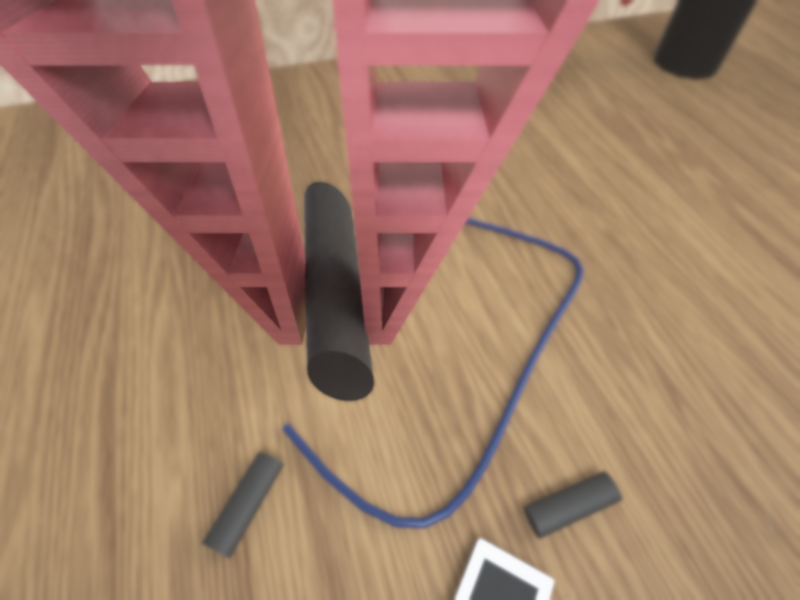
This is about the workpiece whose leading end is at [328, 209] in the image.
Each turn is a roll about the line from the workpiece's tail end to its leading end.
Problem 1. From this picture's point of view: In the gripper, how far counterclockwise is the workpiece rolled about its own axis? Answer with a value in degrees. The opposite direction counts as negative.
+19
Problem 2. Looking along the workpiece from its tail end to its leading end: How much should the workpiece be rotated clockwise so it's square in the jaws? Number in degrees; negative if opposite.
+19
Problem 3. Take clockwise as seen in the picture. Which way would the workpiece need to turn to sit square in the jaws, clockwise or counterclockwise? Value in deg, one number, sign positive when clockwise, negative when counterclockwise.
+19
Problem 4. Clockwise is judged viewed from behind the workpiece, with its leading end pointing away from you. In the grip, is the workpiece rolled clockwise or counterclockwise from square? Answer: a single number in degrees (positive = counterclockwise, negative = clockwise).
+19
